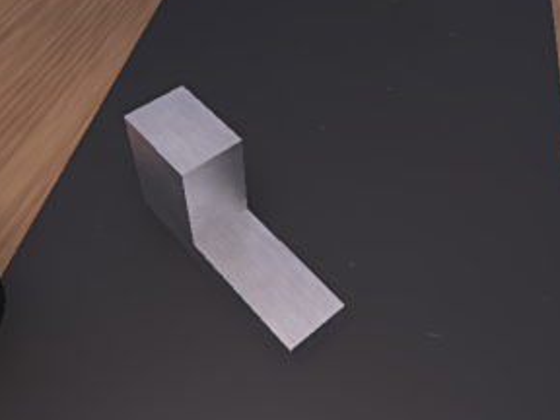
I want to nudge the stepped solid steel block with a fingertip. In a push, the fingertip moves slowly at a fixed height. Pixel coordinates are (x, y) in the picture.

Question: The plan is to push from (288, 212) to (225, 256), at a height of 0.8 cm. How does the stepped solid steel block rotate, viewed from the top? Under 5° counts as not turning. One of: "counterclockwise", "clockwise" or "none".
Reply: clockwise
